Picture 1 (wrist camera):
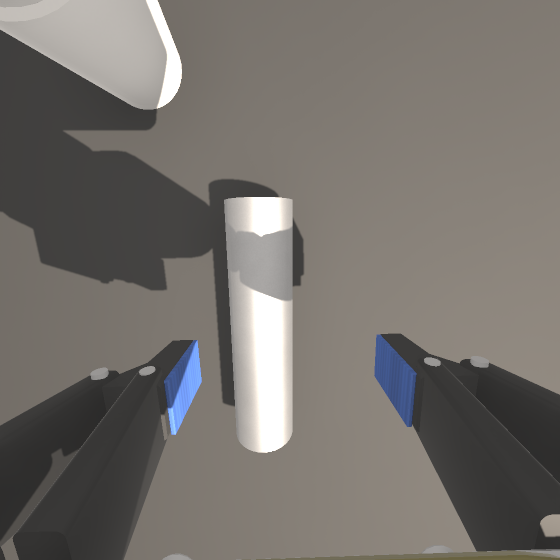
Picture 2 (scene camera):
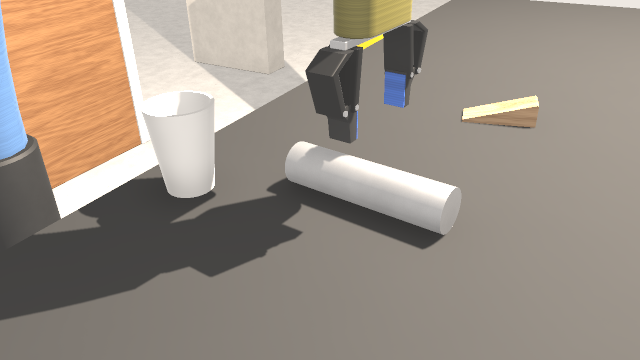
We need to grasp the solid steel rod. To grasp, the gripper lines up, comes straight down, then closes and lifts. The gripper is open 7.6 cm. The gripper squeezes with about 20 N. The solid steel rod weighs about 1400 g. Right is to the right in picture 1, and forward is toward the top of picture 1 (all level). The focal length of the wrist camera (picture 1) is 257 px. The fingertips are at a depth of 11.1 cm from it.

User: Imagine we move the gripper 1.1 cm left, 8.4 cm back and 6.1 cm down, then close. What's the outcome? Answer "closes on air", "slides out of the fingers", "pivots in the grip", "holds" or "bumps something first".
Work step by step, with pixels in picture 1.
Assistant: Open fingertips: [216, 422] and [320, 419]
Their height above the table: 1.2 cm
Way in: clear.
The fingers overlap it by 2.7 cm from their tips.
Width at the pads: 3.8 cm
Once gripped, the pads press on it head-on.
Weight: about 1400 g
Center of mass: [261, 325], 7.5 cm horizontally from the middle of where it's gripped
That's more twist than the pads can resist.
Answer: pivots in the grip
